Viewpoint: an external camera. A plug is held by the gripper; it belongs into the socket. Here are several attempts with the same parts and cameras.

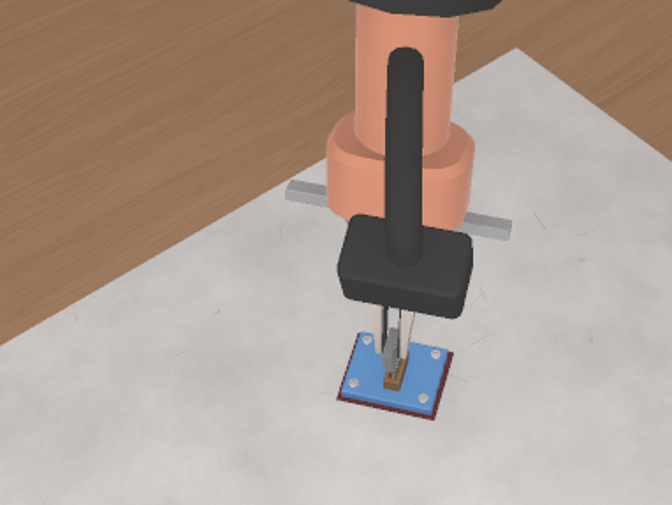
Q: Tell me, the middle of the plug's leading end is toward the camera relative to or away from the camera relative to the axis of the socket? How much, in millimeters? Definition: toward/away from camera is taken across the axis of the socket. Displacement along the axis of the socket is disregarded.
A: Toward, 2.3 mm
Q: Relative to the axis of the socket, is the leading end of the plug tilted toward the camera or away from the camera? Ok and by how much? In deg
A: Toward, 2°
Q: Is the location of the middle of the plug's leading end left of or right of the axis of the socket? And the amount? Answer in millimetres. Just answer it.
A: Left, 1.1 mm
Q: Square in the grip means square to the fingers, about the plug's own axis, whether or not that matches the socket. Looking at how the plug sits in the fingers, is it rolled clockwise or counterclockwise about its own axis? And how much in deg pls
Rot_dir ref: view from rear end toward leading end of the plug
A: 0°
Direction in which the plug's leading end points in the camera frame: [0.05, 0.50, 0.86]
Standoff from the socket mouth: 11.4 mm

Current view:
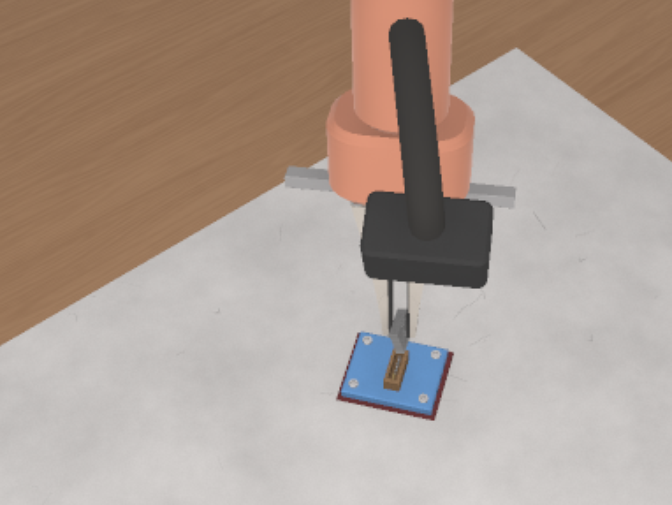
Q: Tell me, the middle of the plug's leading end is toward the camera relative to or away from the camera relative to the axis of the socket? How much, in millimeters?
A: Away, 2.5 mm
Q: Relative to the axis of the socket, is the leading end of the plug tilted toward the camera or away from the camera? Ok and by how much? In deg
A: Toward, 14°
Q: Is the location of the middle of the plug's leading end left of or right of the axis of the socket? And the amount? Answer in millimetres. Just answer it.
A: Right, 5.1 mm
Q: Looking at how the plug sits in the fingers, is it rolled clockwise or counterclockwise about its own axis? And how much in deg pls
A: Clockwise, 8°
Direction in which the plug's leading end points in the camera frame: [0.21, 0.65, 0.73]
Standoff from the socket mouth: 19.3 mm
